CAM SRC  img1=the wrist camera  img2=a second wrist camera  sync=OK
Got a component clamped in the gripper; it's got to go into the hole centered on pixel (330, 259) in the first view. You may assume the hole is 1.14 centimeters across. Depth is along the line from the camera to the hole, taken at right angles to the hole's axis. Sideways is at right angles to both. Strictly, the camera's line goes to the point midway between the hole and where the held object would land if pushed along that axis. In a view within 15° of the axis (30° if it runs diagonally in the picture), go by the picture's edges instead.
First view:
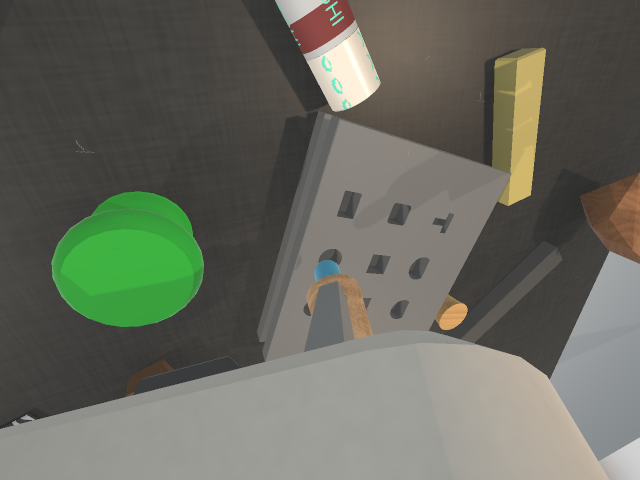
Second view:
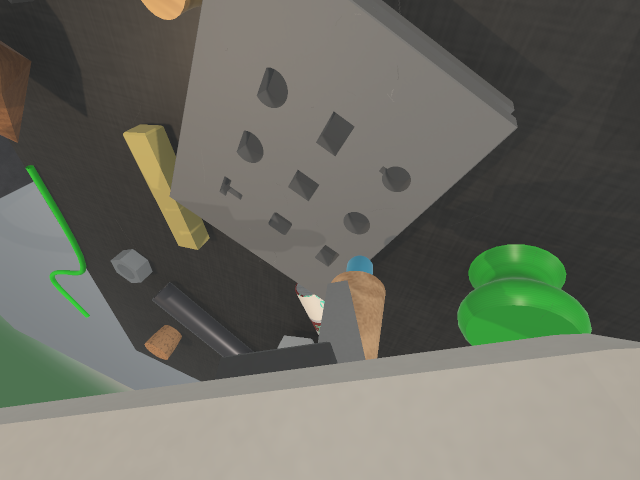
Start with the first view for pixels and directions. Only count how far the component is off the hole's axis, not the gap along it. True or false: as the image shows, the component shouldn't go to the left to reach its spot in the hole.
True
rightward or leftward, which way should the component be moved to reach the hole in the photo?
rightward
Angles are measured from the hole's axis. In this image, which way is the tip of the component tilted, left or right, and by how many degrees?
Right, 12 degrees
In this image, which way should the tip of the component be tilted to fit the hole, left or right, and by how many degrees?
Left, 12 degrees
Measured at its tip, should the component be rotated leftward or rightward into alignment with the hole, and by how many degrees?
Leftward, 12°
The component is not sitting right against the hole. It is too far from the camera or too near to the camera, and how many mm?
Too near to the camera, by 9.3 mm.
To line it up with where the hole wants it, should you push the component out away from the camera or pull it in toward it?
Push out
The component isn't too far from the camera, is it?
No, it isn't.
